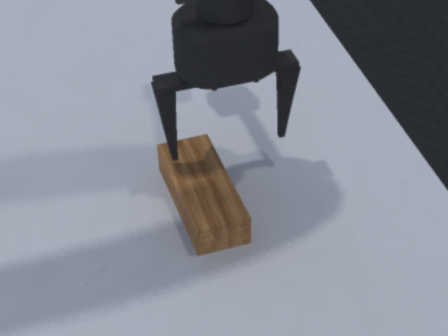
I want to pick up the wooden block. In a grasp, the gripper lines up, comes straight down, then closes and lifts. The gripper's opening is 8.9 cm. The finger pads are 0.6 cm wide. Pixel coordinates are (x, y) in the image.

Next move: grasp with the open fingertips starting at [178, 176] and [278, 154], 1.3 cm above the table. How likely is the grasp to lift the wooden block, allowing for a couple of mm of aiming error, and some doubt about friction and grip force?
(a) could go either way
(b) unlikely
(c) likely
b
